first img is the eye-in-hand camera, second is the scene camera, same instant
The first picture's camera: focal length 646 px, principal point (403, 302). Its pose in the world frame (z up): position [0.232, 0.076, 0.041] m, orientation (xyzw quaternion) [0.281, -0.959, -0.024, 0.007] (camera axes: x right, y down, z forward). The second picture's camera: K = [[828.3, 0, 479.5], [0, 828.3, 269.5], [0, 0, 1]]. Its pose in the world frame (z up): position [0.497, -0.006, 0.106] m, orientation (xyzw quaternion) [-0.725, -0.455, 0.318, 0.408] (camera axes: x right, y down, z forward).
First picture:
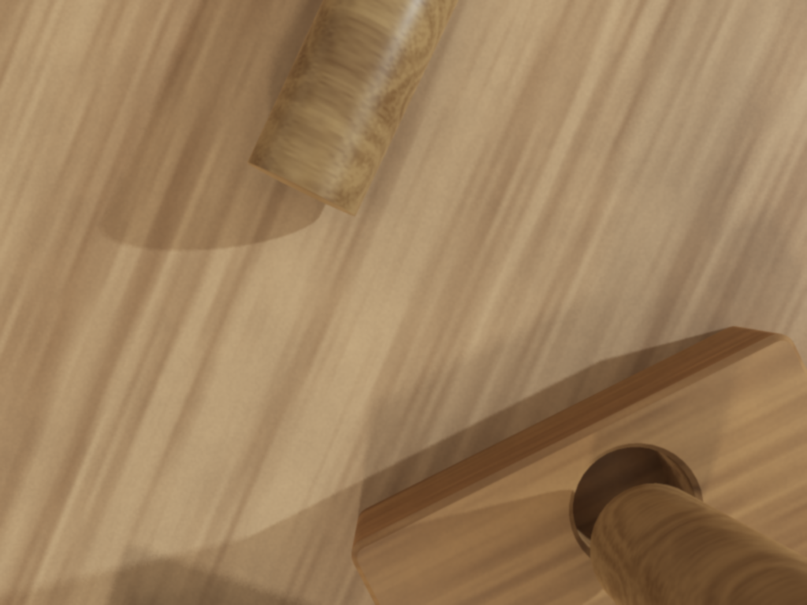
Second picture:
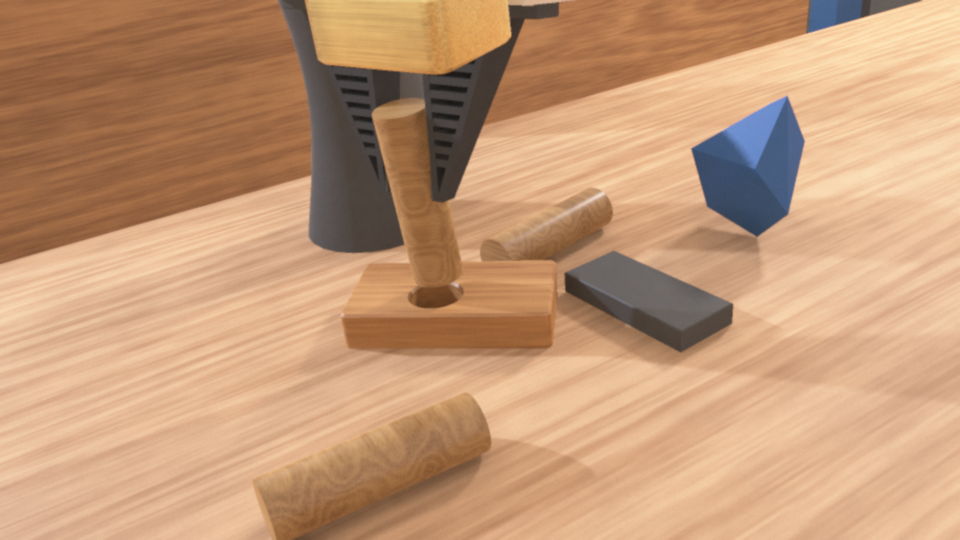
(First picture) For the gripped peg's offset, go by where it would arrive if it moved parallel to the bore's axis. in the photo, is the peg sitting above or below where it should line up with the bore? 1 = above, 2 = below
2
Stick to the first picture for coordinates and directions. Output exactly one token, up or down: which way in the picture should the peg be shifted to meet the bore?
up
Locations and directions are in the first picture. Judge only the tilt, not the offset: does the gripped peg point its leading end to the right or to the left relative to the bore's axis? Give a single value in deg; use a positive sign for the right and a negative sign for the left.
-3
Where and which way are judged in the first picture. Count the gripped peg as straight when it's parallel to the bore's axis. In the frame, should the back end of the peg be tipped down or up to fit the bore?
down
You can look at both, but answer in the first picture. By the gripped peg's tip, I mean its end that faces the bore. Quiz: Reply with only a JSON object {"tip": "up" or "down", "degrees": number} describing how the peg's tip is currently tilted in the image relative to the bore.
{"tip": "down", "degrees": 5}
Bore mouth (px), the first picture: (636, 509)
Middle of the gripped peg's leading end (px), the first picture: (653, 548)
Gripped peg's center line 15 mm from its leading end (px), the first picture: (694, 580)
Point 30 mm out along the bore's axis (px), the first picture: (707, 582)
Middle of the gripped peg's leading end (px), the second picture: (438, 273)
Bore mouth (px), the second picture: (435, 294)
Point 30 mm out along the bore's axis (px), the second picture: (428, 237)
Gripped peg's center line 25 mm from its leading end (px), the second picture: (427, 227)
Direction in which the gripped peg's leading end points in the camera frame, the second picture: [0.17, 0.85, 0.50]
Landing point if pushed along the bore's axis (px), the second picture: (440, 290)
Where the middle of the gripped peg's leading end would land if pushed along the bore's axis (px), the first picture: (636, 529)
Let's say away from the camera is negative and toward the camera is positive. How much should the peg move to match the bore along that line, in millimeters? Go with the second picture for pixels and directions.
+3.0 mm
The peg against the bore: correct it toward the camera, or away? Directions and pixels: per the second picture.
toward the camera
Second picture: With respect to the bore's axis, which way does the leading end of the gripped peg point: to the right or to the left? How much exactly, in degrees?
5° right
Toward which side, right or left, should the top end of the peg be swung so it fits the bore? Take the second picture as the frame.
right
